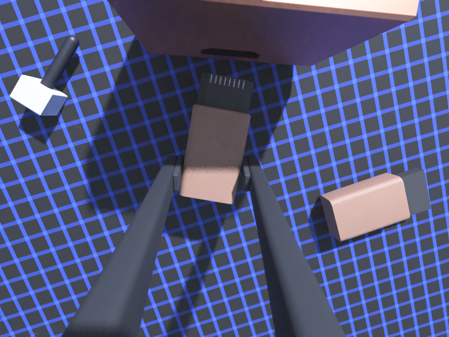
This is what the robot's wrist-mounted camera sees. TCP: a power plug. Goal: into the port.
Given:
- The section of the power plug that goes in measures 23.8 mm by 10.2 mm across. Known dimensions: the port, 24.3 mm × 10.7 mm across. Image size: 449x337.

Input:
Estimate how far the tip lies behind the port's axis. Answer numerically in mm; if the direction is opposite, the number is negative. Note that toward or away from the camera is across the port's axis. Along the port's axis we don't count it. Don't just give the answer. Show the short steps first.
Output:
Tip at (227,78), port at (230,53)
Gap along the axis ≈ 9.8 mm
Pushed straight in, it lands at (229,55)
Its miss has a component of 2.1 px away from the viewer
Scale that way ≈ 0.53 px/mm
Offset = 2.1 / 0.53 = 4.0 mm
So: 4.0
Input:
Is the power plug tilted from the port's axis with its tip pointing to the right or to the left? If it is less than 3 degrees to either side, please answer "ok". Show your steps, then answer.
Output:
Tip at (227,78)
50 mm back along its center line: (209,184)
If it were straight, that would be at (220,185)
The difference has a component of 12.0 px to the left
At about 2.07 px/mm, that's 12.0 / 2.07 = 5.8 mm
Its tail end leans asin(5.8 / 50) = 7° that way, so its tip points to the right
So: right
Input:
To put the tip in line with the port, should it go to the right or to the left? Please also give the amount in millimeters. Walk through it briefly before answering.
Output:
Tip at (227,78), port at (230,53)
Gap along the axis ≈ 9.8 mm
Pushed straight in, it lands at (229,55)
Its miss has a component of 1.4 px to the left
Scale that way ≈ 2.28 px/mm
Offset = 1.4 / 2.28 = 0.6 mm
So: right, 0.6 mm
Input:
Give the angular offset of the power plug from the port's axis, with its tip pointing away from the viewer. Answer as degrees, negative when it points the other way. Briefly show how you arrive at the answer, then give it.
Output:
If it were straight, the power plug would be seen about 82° from end-on
It's seen about 82° from end-on
Its tail end leans 82 - 82 = 0°
So: 0
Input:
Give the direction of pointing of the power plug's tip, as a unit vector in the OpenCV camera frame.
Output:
[0.18, -0.97, -0.17]
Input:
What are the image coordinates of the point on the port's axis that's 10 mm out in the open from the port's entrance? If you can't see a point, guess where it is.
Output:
(229,77)
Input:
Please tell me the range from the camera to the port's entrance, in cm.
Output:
12.9 cm
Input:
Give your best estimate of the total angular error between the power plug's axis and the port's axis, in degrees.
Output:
7 degrees
